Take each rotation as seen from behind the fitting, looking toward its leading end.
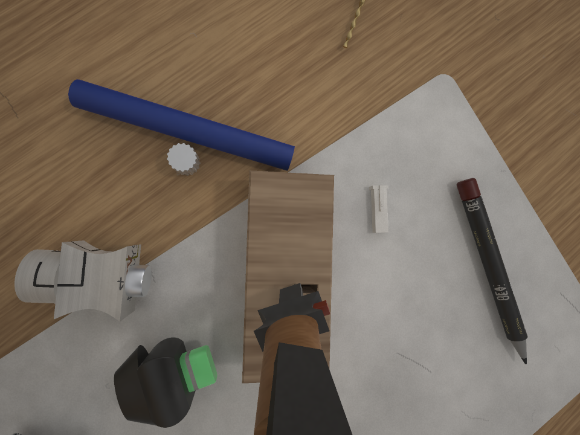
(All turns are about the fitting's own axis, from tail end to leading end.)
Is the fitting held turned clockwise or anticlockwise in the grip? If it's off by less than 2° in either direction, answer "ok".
Anticlockwise
